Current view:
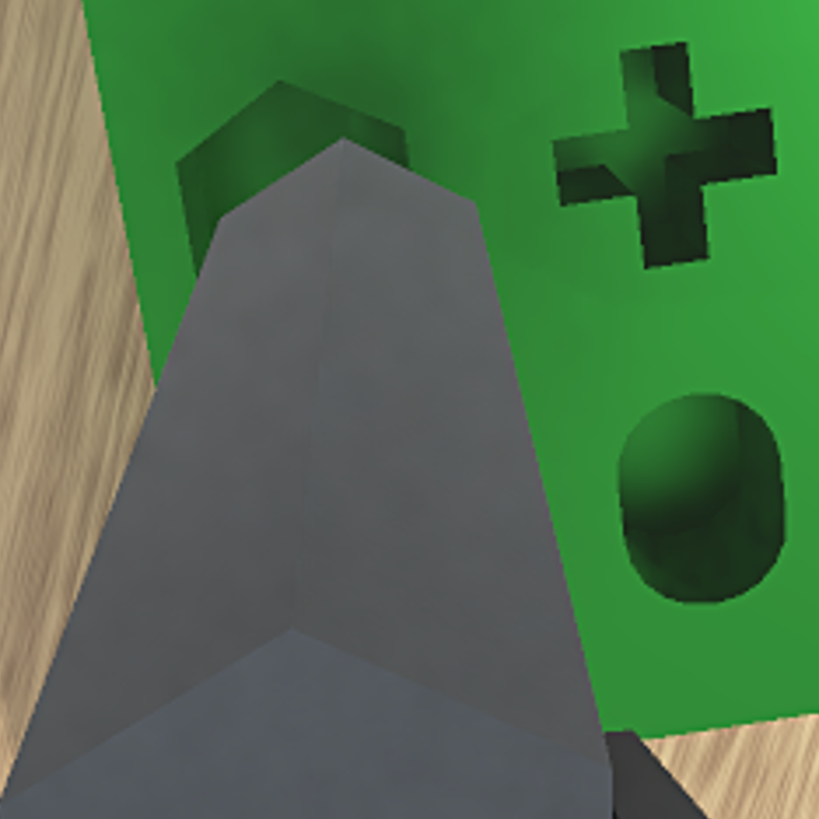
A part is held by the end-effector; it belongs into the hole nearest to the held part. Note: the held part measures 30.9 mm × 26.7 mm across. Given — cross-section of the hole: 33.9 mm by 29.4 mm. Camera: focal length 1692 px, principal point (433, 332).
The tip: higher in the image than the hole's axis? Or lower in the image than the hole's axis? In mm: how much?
lower, 1 mm

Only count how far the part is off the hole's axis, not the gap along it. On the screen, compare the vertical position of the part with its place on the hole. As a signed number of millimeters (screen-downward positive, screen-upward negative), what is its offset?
+1 mm

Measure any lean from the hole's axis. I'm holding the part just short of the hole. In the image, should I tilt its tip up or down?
Down

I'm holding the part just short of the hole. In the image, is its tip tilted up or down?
Up

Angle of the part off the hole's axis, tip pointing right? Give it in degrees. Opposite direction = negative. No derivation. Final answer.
1.3

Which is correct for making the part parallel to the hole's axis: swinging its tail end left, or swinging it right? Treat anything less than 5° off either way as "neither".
neither

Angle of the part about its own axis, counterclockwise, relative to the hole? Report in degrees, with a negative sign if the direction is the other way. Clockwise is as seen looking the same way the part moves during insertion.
-4.9

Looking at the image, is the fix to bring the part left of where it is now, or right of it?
The fix is to bring it left.

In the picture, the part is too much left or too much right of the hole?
Too much right

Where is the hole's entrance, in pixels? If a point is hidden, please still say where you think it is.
(300, 211)

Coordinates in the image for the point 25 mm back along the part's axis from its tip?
(349, 354)

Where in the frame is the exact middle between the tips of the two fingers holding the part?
(320, 816)

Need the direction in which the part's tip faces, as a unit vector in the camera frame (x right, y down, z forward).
[-0.03, -0.30, 0.95]

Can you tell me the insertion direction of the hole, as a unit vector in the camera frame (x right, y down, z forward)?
[-0.05, -0.24, 0.97]

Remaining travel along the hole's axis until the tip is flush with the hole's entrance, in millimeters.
Can't tell exactly when looking along the axis: probably 30 to 53 mm. A side view would help.

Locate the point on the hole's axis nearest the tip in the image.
(292, 274)

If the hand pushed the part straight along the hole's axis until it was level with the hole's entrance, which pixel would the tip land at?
(350, 217)
